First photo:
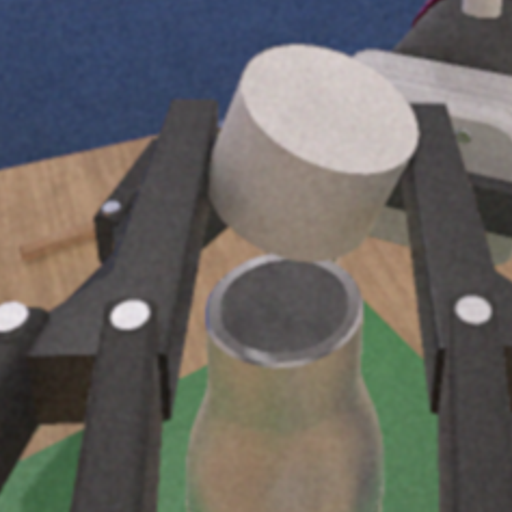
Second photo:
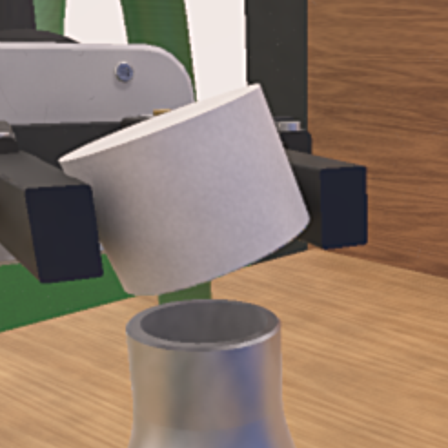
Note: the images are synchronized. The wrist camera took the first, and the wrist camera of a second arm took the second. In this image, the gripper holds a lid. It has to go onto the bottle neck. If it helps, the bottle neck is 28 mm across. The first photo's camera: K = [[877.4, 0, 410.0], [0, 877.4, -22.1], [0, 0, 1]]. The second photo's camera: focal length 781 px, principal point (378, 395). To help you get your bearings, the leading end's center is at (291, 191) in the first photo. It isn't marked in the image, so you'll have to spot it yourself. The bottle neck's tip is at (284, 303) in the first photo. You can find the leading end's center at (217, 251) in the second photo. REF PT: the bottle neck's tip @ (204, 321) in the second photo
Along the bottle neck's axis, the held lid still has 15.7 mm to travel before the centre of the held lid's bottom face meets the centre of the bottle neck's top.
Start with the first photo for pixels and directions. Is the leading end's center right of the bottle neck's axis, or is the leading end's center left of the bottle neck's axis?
Right

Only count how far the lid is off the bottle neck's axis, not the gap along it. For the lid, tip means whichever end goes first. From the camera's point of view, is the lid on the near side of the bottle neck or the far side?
The far side.

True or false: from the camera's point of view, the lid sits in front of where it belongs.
False

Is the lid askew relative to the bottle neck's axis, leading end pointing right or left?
Left

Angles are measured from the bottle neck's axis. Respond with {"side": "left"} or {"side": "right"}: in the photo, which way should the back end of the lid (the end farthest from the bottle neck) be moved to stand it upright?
{"side": "left"}

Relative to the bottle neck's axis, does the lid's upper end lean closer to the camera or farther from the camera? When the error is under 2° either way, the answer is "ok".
Closer

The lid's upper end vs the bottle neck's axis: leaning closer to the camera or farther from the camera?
Closer
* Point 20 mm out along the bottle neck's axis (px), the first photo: (284, 211)
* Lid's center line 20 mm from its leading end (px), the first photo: (329, 111)
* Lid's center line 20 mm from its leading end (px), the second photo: (164, 131)
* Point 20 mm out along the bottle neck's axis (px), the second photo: (198, 211)
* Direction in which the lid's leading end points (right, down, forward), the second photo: [0.31, 0.84, 0.45]
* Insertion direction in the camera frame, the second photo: [-0.04, 0.91, 0.42]
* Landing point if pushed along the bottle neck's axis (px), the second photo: (221, 341)
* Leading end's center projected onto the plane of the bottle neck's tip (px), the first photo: (292, 260)
